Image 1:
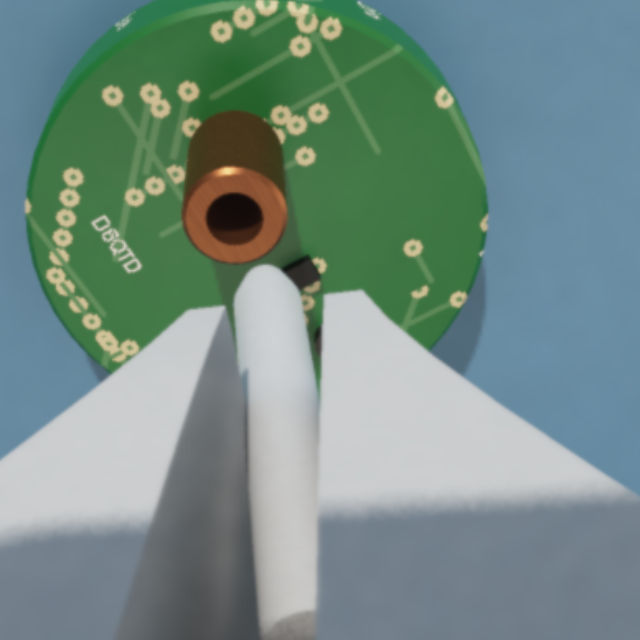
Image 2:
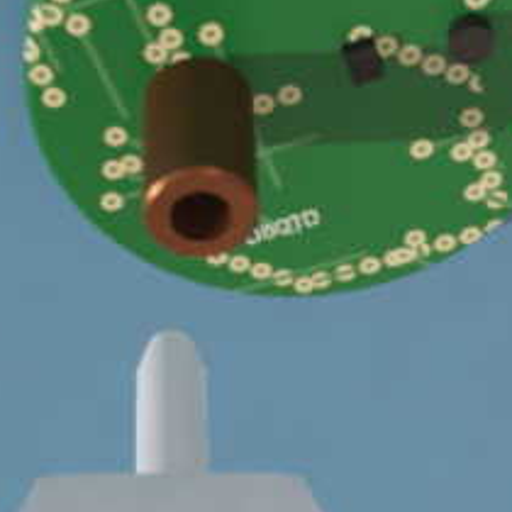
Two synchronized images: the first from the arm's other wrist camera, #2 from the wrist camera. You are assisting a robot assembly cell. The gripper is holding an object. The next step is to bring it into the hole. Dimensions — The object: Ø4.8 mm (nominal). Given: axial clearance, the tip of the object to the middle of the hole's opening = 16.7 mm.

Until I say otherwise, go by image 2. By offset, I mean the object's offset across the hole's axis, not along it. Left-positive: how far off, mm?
2.4 mm

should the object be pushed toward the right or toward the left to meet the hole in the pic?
toward the right

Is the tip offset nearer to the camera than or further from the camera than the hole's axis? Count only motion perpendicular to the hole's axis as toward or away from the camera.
Nearer

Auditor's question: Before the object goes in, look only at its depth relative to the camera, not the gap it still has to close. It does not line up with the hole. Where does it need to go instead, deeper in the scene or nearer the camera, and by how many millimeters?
Deeper in the scene, 2.8 mm

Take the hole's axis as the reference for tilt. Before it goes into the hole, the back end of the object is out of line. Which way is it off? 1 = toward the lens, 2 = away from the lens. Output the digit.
1

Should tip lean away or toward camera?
toward
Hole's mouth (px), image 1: [234, 219]
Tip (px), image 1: [265, 284]
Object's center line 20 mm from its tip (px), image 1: [286, 448]
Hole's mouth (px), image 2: [201, 217]
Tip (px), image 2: [171, 346]
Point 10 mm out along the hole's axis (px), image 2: [203, 307]
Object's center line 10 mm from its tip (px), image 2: [172, 449]
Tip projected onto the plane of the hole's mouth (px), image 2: [169, 189]
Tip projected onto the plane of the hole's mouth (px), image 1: [261, 189]

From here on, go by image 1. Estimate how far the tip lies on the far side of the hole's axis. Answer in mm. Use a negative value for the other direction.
-2.8

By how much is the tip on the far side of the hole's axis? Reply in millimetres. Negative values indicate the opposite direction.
-2.8

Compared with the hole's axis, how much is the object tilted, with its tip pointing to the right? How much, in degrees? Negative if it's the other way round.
-3

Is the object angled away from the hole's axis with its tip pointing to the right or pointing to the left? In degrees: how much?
3 degrees left
